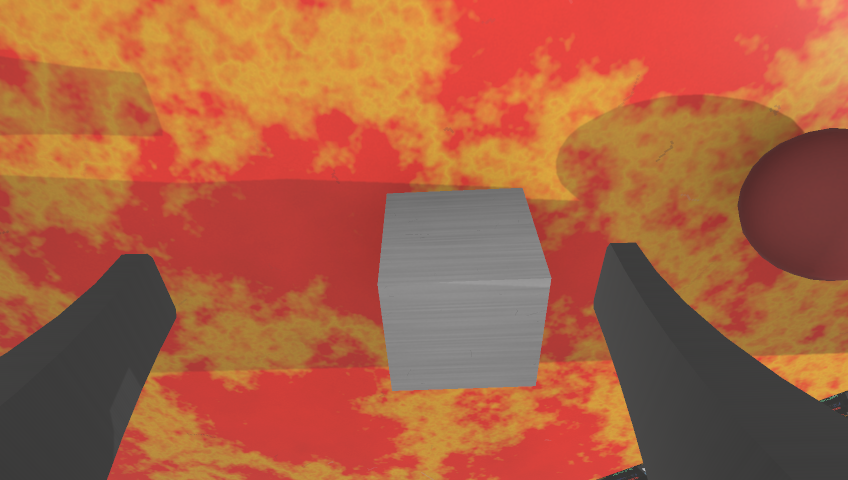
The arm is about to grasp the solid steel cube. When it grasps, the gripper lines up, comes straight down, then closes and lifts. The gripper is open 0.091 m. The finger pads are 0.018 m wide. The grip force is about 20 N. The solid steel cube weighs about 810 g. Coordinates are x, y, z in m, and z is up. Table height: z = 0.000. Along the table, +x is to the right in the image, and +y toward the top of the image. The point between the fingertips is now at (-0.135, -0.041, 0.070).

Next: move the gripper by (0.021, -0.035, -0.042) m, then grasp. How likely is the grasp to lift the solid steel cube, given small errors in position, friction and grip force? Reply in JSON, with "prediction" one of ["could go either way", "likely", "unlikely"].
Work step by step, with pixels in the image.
Open fingertips: (319, 278) and (604, 272)
Their height above the table: 0.028 m
Way in: clear.
The fingers overlap it by 0.019 m from their tips.
Width at the pads: 0.047 m
Once gripped, the pads press on it head-on.
Weight: about 810 g
Center of mass: (458, 286), 0.009 m horizontally from the middle of where it's gripped
The pads can hold that.
Answer: {"prediction": "likely"}
